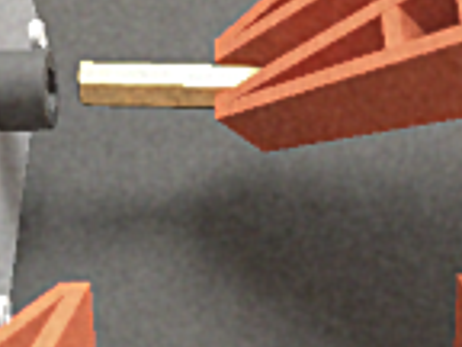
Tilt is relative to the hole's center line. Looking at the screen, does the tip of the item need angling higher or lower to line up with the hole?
Lower
